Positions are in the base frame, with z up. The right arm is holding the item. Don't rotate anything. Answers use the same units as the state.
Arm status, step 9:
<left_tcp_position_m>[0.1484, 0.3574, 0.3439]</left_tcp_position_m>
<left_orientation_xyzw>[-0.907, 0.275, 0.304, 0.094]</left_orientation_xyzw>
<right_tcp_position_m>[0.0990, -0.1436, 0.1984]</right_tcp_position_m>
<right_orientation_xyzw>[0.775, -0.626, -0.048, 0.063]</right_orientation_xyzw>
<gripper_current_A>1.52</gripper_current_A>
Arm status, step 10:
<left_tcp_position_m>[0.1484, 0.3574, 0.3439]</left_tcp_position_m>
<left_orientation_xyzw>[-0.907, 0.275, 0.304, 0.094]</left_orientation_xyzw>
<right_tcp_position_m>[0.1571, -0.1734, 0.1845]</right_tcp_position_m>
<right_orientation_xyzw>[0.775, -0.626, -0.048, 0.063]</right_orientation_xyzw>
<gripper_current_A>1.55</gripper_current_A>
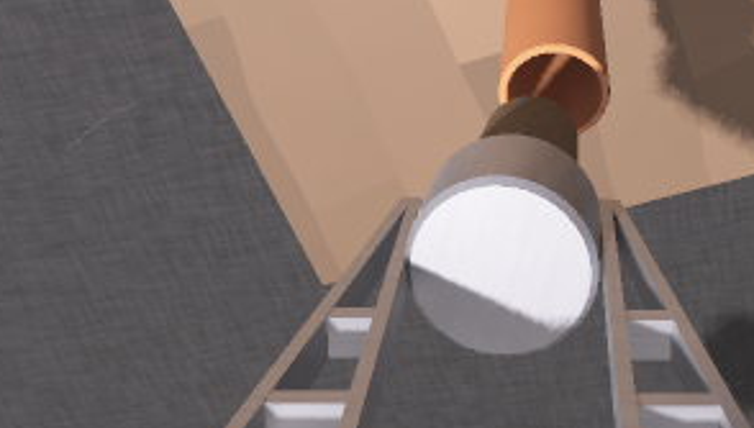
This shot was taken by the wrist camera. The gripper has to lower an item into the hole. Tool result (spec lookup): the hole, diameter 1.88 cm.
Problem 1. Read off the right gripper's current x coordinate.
0.1571 m

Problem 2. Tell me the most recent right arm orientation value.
[0.775, -0.626, -0.048, 0.063]

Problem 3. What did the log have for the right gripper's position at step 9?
[0.0990, -0.1436, 0.1984]
